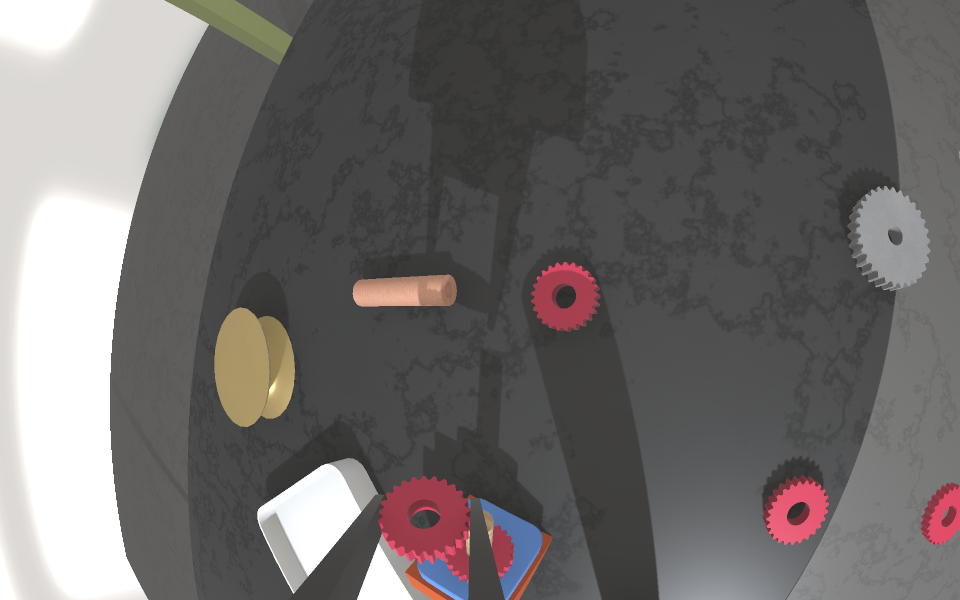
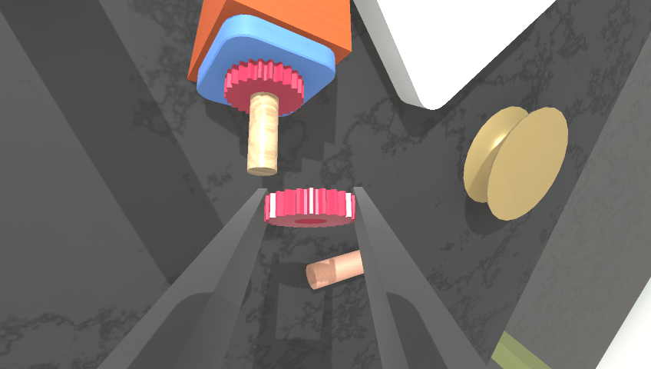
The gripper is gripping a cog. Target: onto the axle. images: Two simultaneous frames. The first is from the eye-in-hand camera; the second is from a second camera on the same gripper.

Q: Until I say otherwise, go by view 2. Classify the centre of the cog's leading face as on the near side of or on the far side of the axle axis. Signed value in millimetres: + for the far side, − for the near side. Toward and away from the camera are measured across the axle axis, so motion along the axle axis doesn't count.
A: -9.6
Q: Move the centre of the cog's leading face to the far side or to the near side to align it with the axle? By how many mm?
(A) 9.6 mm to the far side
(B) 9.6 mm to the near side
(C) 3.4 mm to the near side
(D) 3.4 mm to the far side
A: A
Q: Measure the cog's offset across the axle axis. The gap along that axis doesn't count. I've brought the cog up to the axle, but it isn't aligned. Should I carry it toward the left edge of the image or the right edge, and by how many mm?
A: The left edge, 19.0 mm
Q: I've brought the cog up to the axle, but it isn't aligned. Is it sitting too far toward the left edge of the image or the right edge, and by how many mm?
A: The right edge, 19.0 mm
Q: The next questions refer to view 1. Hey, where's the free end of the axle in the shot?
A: [479, 521]
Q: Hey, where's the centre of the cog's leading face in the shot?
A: [426, 523]
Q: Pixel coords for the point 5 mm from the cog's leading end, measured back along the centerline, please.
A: [424, 517]
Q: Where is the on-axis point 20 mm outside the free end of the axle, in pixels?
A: [479, 499]
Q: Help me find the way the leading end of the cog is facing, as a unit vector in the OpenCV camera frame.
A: [0.00, 0.84, 0.54]
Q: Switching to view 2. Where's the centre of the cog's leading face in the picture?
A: [310, 199]
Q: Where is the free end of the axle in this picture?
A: [262, 171]
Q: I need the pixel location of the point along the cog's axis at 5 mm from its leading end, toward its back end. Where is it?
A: [310, 212]
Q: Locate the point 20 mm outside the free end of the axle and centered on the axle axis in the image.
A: [260, 220]
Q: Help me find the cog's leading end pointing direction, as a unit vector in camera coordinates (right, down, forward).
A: [-0.02, -0.96, 0.26]
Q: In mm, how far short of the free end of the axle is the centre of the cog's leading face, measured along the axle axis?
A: 13.3 mm
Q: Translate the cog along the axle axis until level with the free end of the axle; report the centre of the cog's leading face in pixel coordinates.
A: [310, 165]
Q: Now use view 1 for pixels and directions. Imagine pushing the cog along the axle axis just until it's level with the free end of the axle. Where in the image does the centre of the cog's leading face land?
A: [429, 536]
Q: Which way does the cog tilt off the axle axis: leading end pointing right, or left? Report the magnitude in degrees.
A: 0°
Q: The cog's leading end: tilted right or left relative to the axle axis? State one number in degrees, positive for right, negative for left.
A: 0
